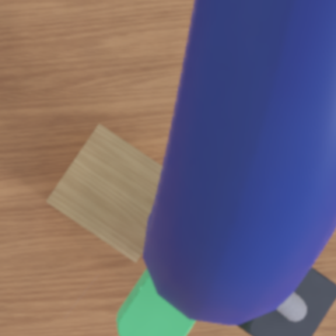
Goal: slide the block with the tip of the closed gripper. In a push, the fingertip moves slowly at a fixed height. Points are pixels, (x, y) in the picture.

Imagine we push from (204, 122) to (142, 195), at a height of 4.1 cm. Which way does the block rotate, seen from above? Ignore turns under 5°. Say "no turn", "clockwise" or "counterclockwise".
clockwise
